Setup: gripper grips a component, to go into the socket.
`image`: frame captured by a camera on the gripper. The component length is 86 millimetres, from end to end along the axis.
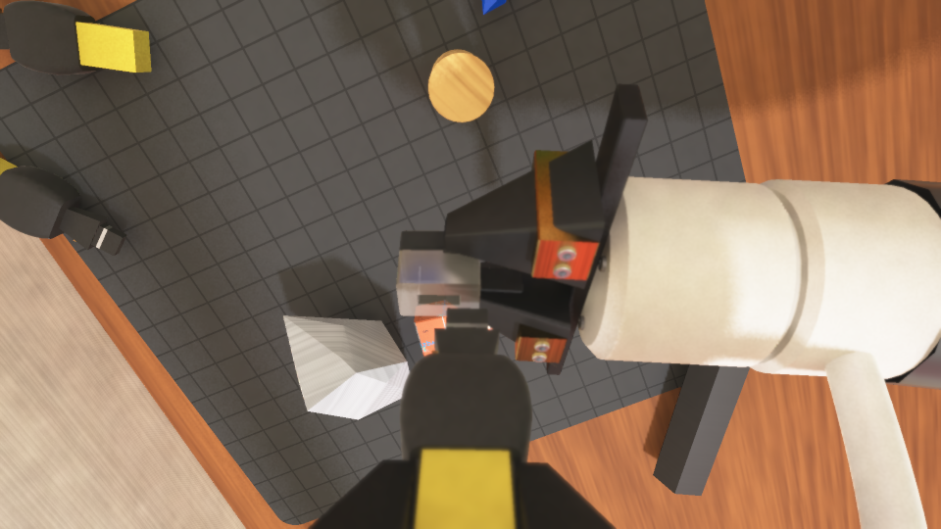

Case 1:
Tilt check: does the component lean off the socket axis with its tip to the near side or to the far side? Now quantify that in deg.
Far side, 21 deg

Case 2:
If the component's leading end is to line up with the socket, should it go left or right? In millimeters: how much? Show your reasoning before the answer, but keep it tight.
Tip at (466, 314), socket at (438, 300)
Gap along the axis ≈ 5.8 mm
Pushed straight in, it lands at (466, 299)
Its miss has a component of 27.9 px right
Scale that way ≈ 3.05 px/mm
Offset = 27.9 / 3.05 = 9.1 mm
Answer: Left, 9.1 mm

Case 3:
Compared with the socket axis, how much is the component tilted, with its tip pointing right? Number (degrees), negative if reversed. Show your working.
Tip at (466, 314)
50 mm back along its center line: (465, 435)
If it were straight, that would be at (468, 472)
The difference has a component of 4.6 px left
At about 3.96 px/mm, that's 4.6 / 3.96 = 1.2 mm
Its tail end leans asin(1.2 / 50) = 1° that way, so its tip points right
Answer: +1

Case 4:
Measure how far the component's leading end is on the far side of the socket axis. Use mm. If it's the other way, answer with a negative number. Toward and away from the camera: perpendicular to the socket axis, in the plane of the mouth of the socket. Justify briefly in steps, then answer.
Tip at (466, 314), socket at (438, 300)
Gap along the axis ≈ 5.8 mm
Pushed straight in, it lands at (466, 299)
Its miss has a component of 1.6 px to the near side
Scale that way ≈ 1.74 px/mm
Offset = 1.6 / 1.74 = 0.9 mm
Answer: -0.9

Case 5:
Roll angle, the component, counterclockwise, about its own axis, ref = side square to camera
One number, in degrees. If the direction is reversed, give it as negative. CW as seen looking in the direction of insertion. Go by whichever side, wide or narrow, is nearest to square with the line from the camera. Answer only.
-1

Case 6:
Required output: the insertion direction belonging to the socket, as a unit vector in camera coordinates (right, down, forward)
[-0.01, -0.79, 0.62]

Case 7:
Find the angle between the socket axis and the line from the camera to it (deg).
55 deg

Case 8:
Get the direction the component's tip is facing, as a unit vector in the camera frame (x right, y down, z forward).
[0.00, -0.52, 0.86]

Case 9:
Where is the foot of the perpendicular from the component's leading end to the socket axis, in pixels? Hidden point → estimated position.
(438, 315)
